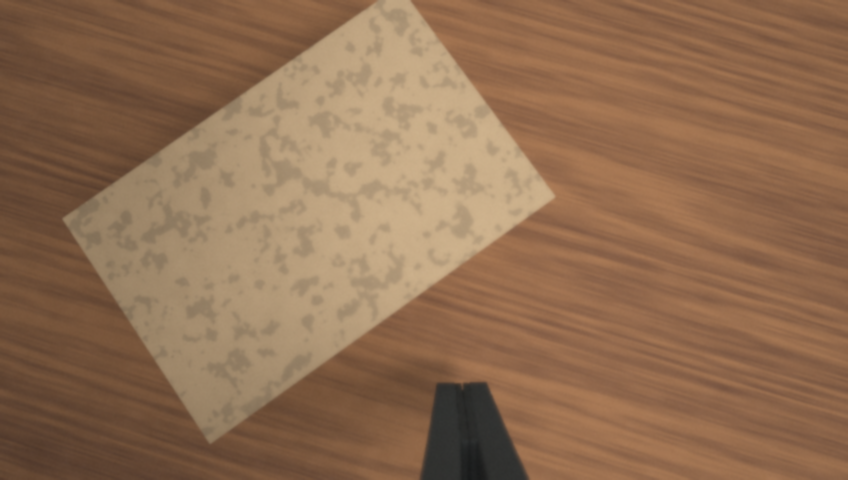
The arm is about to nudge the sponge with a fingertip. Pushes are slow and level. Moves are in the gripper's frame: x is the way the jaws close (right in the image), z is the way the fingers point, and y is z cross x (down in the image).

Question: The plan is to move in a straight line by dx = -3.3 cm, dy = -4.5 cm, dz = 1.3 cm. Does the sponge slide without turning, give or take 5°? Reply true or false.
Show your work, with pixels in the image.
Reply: The push goes from (461, 412) to (320, 214).
In the image, it goes mostly up.
The center of mass is at (319, 215).
The push's line passes through the center of mass.
Pushing up, through the center of mass, slides it with almost no turn.
Answer: true
